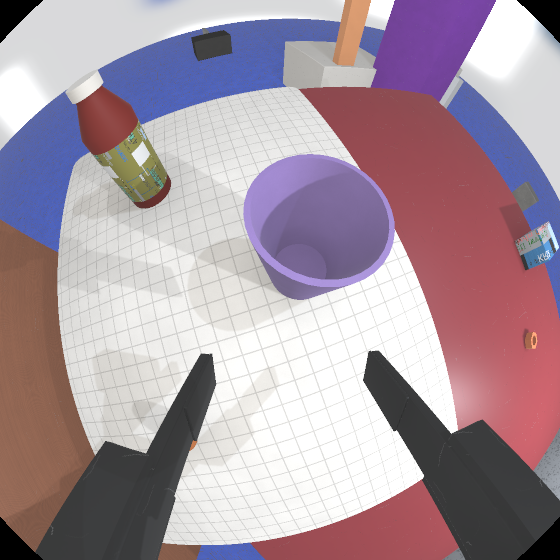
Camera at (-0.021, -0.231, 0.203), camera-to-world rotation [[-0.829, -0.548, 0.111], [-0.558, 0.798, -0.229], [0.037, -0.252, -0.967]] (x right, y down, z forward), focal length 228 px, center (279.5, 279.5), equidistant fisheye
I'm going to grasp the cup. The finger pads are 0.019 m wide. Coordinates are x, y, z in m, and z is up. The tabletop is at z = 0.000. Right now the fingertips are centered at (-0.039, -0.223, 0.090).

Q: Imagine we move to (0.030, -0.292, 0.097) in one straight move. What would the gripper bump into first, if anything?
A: The cup

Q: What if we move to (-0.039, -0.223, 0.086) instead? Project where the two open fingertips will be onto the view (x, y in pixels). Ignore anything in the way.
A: (216, 368) and (362, 365)

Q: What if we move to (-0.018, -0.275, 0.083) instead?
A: (243, 268) and (374, 269)
